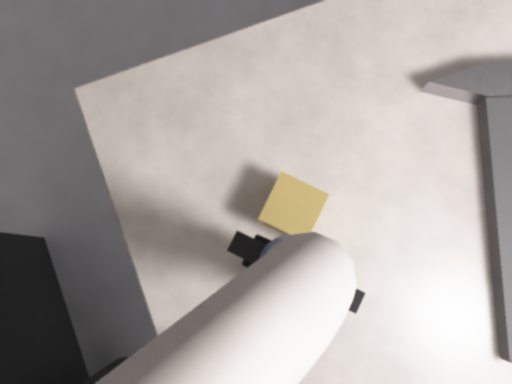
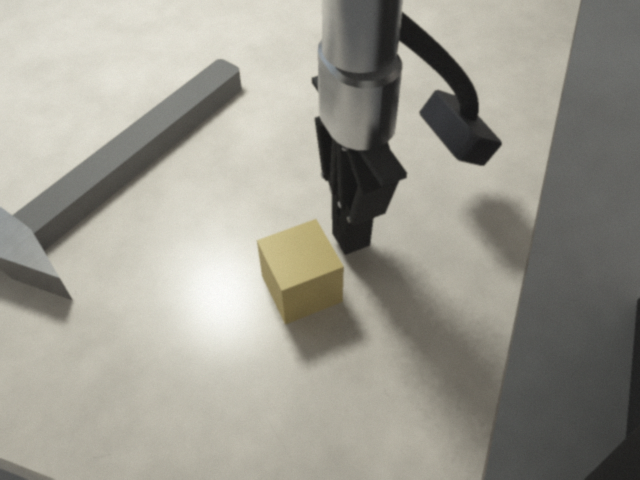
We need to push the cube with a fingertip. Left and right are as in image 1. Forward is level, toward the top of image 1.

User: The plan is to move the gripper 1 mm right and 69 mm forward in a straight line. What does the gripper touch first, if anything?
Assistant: The cube
